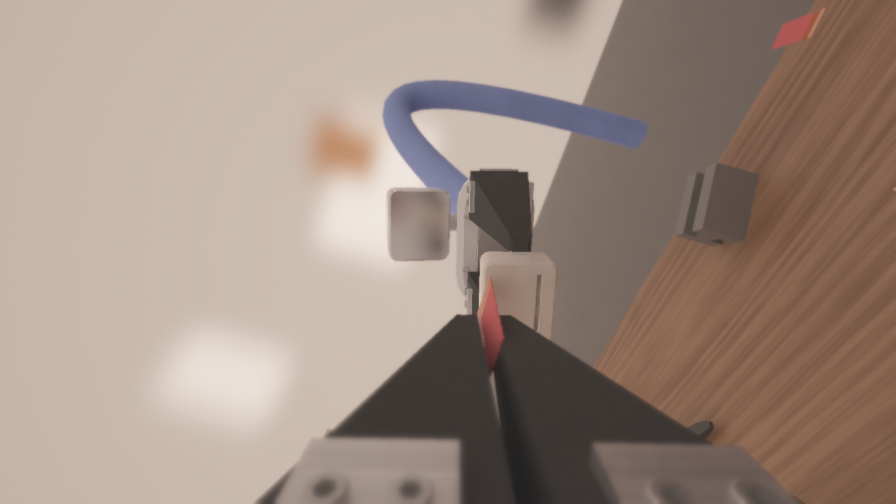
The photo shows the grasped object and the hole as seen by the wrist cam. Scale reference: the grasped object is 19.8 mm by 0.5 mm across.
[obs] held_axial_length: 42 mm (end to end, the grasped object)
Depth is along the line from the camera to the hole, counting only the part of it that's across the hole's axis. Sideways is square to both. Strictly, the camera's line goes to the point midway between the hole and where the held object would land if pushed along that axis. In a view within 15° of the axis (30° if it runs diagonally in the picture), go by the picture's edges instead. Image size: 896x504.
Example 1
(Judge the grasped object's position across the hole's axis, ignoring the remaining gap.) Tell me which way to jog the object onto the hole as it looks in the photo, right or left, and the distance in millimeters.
Right, 18 millimeters
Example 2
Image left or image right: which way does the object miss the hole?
Image left
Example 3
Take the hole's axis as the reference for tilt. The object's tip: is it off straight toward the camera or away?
Toward, by 4°.
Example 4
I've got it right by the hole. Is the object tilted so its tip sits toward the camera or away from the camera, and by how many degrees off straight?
Tip toward the camera, 4°
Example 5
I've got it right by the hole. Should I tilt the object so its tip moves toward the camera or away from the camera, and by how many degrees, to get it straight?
Tip away from the camera, 4°
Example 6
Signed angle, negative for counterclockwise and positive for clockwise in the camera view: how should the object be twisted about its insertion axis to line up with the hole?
-14°
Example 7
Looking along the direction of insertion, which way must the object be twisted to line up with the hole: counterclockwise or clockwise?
counterclockwise
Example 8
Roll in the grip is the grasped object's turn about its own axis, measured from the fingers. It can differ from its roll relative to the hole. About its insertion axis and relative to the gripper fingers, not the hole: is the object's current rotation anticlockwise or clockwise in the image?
clockwise
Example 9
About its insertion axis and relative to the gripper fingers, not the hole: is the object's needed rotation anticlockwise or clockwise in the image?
anticlockwise
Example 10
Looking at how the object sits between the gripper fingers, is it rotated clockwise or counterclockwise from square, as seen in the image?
Clockwise
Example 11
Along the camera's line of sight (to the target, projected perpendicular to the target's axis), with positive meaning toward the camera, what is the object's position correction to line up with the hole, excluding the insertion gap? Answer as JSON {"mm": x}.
{"mm": -9}
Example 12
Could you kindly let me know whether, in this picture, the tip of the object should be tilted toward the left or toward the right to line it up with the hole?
The tip should be tilted toward the left.
